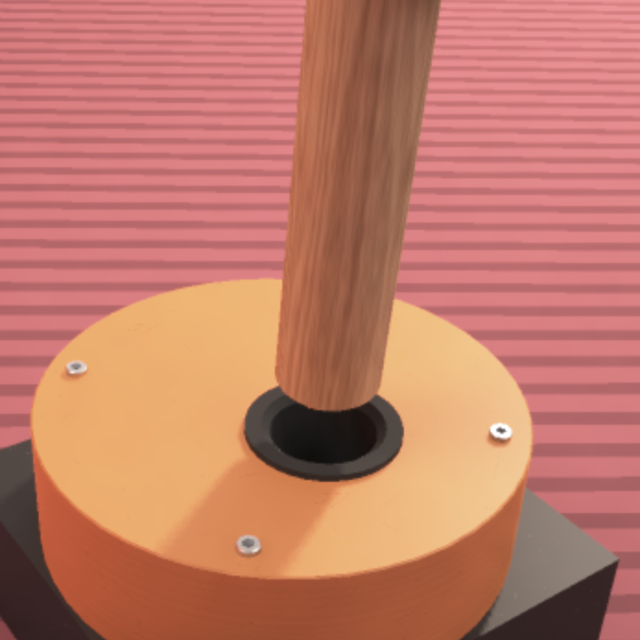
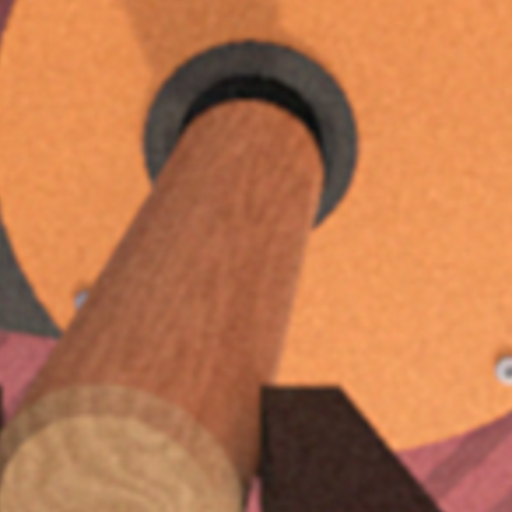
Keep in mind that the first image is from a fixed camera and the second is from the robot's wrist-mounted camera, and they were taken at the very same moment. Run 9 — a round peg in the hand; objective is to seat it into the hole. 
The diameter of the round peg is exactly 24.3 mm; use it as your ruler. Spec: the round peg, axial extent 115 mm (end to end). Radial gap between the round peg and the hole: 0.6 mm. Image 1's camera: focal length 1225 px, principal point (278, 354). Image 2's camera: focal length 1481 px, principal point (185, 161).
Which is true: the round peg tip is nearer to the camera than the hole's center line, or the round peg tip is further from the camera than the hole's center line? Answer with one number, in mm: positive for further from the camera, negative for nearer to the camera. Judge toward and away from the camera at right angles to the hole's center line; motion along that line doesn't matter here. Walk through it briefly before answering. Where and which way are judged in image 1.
Image 1: tip at (327, 381), hole at (324, 424)
Image 2: tip at (248, 171), hole at (250, 147)
Let g be the gap along the axis, d the offset away from image 1's camera, and s the offset to the right in image 1
s ≈ 0.1 mm
In image 1 it looks 9.9 mm out along the axis: 0.8 g + 0.6 d = 9.9
In image 2 it looks 0.0 mm across the axis (right is positive): 0.71 d - 0.71 s = 0.0
Solving: g = 12.3 mm, d = 0.1 mm
Answer: 0.1
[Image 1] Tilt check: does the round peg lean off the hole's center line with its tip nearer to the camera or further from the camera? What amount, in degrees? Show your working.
Tip at (327, 381)
50 mm back along its center line: (349, 194)
If it were straight, that would be at (341, 182)
The difference has a component of 10.2 px nearer to the camera
At about 2.15 px/mm, that's 10.2 / 2.15 = 4.7 mm
Its rear end leans asin(4.7 / 50) = 5° that way, so its tip points further from the camera
Answer: Further, 5 degrees
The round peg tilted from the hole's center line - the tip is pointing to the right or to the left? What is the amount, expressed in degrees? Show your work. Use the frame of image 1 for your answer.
Tip at (327, 381)
50 mm back along its center line: (349, 194)
If it were straight, that would be at (341, 182)
The difference has a component of 9.2 px to the right
At about 4.91 px/mm, that's 9.2 / 4.91 = 1.9 mm
Its rear end leans asin(1.9 / 50) = 2° that way, so its tip points to the left
Answer: Left, 2 degrees
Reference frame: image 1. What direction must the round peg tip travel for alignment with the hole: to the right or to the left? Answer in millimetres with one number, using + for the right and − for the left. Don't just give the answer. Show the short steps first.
Tip at (327, 381), hole at (324, 424)
Gap along the axis ≈ 12.3 mm
Pushed straight in, it lands at (324, 424)
Its miss has a component of 0.3 px to the right
Scale that way ≈ 4.28 px/mm
Offset = 0.3 / 4.28 = 0.1 mm
Answer: -0.1
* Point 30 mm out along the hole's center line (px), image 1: (331, 315)
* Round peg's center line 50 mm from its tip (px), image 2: (206, 274)
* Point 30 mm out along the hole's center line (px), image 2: (246, 207)
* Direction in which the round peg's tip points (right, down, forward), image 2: [0.15, -0.27, 0.95]
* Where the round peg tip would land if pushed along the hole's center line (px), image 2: (250, 148)
